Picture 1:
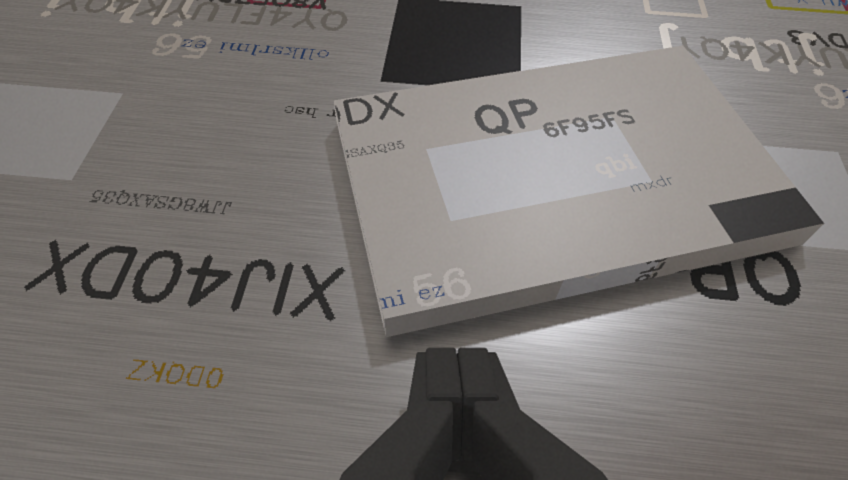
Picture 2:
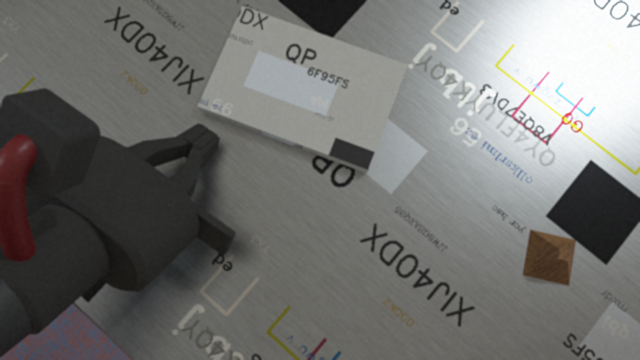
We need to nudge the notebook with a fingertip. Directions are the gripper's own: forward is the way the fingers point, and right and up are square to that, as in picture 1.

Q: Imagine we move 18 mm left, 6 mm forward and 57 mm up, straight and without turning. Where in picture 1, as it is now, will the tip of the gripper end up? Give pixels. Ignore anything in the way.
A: [380, 143]

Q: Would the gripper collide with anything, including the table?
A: No.
